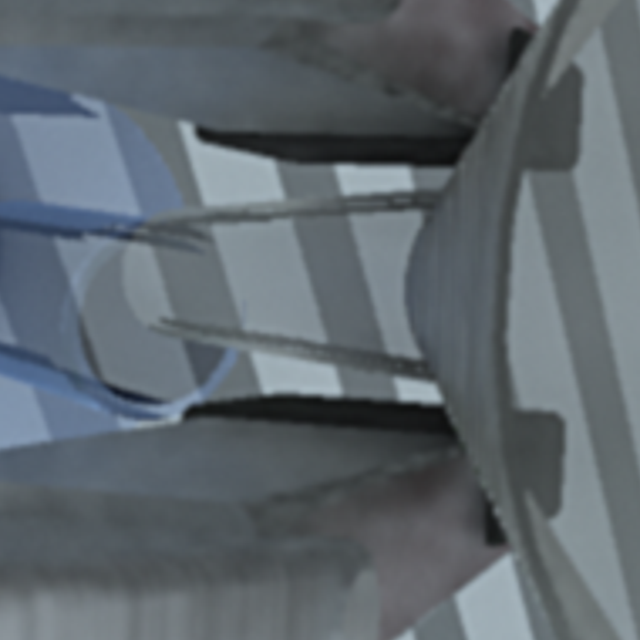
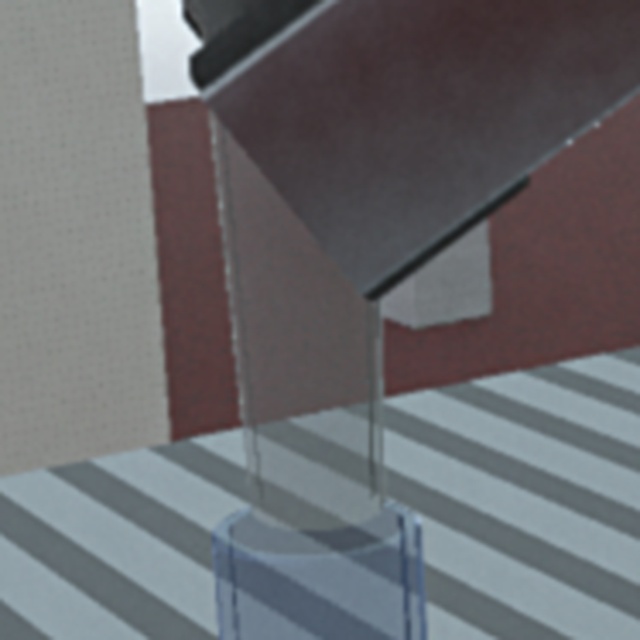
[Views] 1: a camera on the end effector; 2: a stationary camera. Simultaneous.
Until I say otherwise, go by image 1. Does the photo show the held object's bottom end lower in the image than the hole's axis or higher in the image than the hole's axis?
higher
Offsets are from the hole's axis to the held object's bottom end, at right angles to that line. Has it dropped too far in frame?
No
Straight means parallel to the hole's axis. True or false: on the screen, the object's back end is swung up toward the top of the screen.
True
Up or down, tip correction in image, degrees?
Up 4°
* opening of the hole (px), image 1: (158, 321)
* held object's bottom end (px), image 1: (180, 273)
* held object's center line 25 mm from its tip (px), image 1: (351, 281)
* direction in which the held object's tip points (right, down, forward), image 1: [-0.64, -0.05, 0.76]
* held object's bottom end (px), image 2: (317, 505)
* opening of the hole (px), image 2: (316, 525)
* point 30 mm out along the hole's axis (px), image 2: (293, 174)
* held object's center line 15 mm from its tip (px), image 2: (307, 330)
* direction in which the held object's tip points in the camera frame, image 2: [0.07, 0.97, 0.25]
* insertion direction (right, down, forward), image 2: [0.07, 0.98, 0.18]
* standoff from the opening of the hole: 3.2 mm
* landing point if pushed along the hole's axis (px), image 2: (320, 543)
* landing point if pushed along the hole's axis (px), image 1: (162, 269)
